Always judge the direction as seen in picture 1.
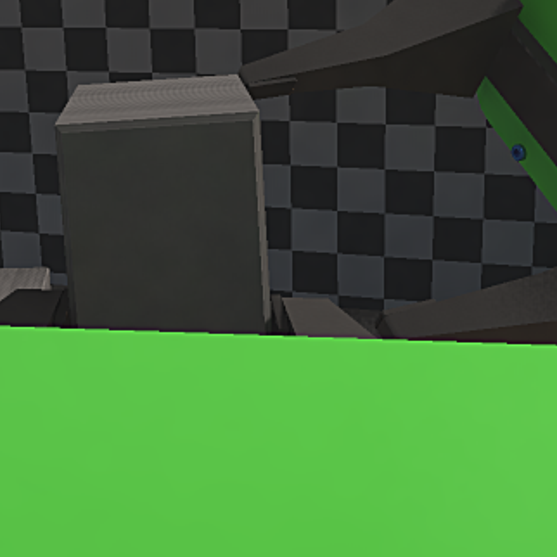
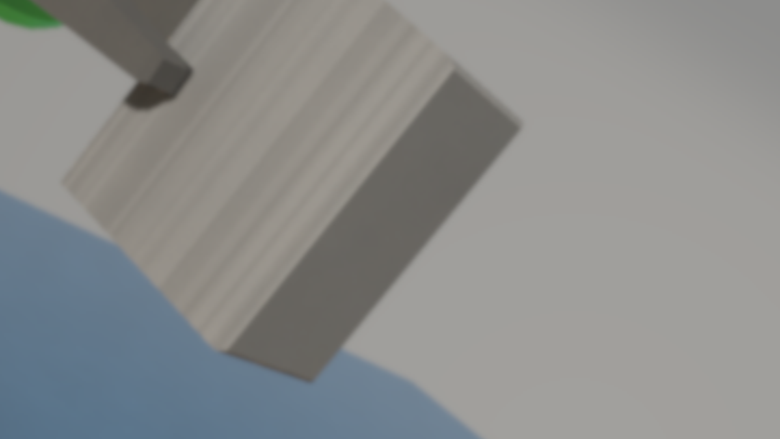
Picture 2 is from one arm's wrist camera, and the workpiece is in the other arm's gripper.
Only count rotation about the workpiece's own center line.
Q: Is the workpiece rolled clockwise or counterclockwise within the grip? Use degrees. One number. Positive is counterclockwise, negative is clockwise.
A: 5
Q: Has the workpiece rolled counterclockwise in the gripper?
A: Yes
